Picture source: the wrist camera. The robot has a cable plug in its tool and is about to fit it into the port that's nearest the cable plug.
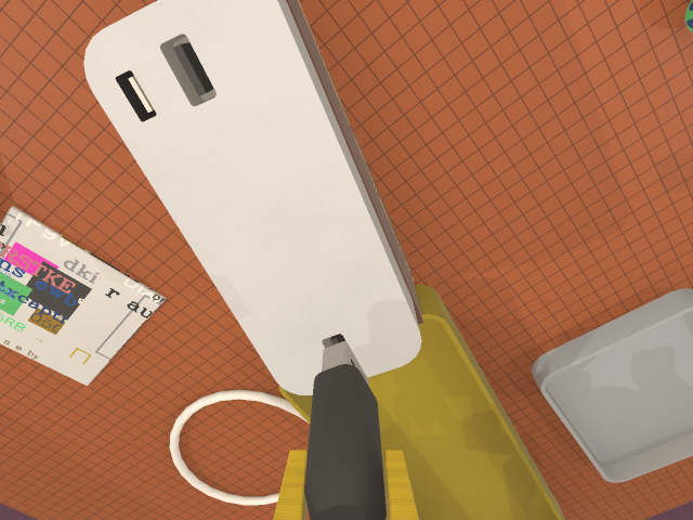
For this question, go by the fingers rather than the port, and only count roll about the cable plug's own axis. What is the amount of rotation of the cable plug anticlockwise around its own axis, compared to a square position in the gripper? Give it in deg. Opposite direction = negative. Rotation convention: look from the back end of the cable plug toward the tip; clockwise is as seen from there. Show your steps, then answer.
Across its tip, its midline runs from [334, 369] to [358, 360]
Square in the fingers, that would run from [333, 365] to [359, 365]
So it's rolled about 25° anticlockwise
Final answer: 25

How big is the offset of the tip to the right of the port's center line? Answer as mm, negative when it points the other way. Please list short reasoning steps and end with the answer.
Tip at [346, 365], port at [340, 354]
Gap along the axis ≈ 26.4 mm
Pushed straight in, it lands at [346, 314]
Its miss has a component of 5.2 px to the right
Scale that way ≈ 2.89 px/mm
Offset = 5.2 / 2.89 = 1.8 mm
Final answer: 1.8

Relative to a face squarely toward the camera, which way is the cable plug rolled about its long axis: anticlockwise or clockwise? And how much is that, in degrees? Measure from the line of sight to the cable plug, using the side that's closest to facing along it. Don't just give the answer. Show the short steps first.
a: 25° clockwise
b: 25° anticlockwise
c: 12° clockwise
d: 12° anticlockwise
Across its tip, its midline runs from [334, 369] to [358, 360]
Square to the camera, that would run from [333, 365] to [359, 365]
So it's rolled about 25° anticlockwise
Final answer: b

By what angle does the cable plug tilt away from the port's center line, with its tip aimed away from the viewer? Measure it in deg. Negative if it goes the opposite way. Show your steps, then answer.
If it were straight, the cable plug would be seen about 40° from end-on
It's seen about 40° from end-on
Its back end leans 40 - 40 = 0°
Final answer: 0

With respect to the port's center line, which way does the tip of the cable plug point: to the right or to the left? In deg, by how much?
0°

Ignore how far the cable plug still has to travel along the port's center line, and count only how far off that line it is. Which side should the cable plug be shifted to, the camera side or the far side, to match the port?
The far side, 17.1 mm.

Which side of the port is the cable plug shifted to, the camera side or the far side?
The camera side, 17.1 mm.
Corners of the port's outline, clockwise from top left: [320, 340], [341, 332], [360, 368], [339, 375]
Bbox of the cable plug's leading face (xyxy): [321, 339, 369, 389]
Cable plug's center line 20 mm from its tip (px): [346, 417]
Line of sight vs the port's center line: 38°
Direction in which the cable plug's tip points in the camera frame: [0.00, -0.46, 0.89]
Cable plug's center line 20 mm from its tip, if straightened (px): [346, 417]
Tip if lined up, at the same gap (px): [339, 409]
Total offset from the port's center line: 17.2 mm
